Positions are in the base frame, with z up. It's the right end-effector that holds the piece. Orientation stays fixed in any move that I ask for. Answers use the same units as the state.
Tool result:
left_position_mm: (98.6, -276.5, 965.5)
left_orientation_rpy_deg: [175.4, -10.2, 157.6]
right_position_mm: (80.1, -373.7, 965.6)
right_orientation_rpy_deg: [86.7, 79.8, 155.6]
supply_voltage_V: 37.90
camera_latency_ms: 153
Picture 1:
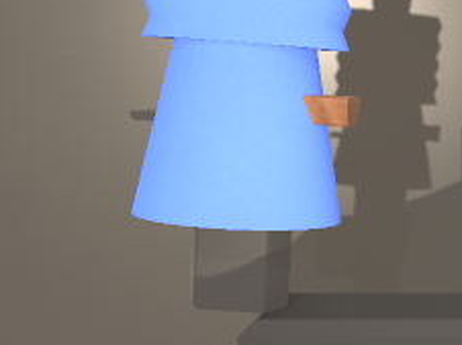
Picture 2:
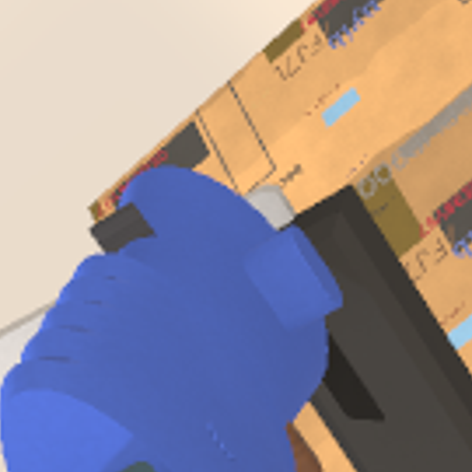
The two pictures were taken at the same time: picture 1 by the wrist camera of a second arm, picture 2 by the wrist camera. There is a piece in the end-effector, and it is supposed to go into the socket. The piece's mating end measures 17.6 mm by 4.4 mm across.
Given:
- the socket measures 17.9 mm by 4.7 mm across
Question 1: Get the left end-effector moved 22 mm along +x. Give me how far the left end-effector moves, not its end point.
(22.0, 0.0, 0.0)
